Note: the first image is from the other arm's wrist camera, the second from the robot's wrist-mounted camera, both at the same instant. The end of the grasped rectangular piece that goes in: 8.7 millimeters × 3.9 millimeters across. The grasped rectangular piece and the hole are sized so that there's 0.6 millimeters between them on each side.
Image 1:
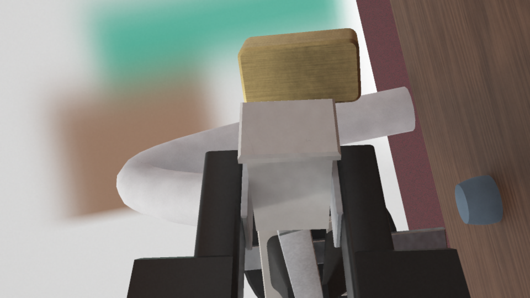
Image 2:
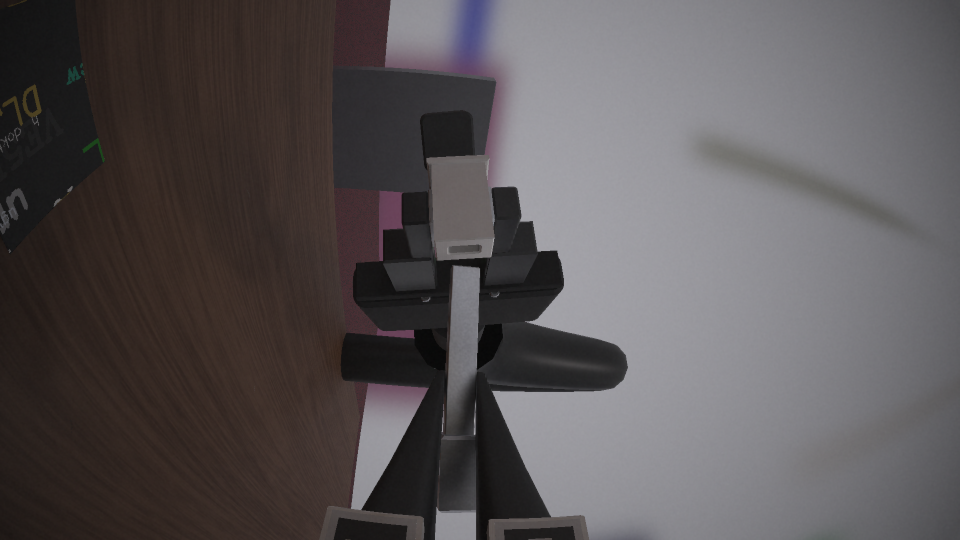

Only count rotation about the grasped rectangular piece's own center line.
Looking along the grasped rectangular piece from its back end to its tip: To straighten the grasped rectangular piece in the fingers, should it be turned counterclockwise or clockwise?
counterclockwise
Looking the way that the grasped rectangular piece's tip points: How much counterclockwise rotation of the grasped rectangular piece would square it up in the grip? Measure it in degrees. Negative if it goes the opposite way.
12
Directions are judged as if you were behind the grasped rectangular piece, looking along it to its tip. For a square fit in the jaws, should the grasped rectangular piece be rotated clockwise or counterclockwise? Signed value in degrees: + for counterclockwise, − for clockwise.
12
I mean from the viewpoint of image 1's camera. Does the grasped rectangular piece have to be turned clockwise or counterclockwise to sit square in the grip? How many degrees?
12° clockwise
